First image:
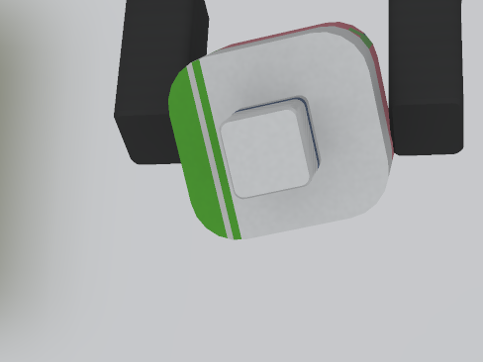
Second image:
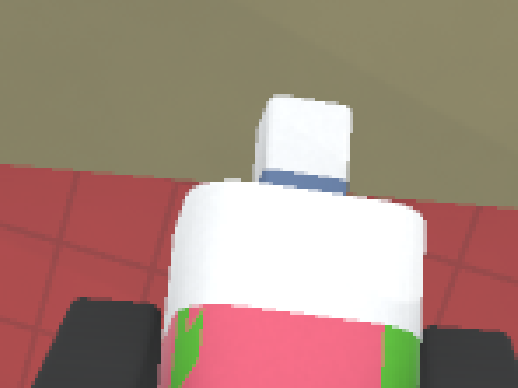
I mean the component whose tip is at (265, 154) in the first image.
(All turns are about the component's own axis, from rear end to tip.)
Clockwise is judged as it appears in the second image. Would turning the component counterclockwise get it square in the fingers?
Yes
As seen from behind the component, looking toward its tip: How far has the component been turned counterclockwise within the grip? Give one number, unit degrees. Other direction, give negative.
-10
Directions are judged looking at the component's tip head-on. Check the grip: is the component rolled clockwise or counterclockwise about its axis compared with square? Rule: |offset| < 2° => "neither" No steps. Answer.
Counterclockwise
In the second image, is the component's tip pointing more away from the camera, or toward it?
Away
